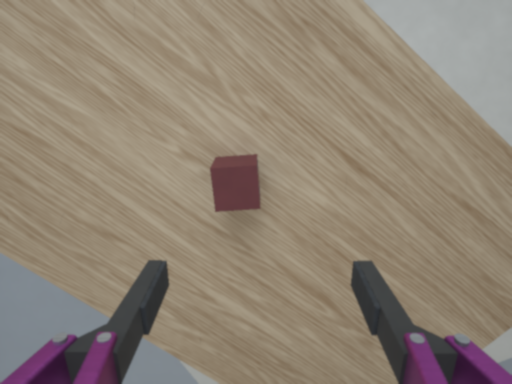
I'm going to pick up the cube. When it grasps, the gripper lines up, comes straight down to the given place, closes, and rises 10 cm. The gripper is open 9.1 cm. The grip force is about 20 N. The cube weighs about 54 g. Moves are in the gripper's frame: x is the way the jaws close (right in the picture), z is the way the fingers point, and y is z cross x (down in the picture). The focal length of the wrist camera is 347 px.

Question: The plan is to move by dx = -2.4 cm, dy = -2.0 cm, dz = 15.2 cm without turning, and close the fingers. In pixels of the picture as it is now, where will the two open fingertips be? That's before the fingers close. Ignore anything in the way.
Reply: (181, 158) and (283, 158)

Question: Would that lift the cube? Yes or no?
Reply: Yes
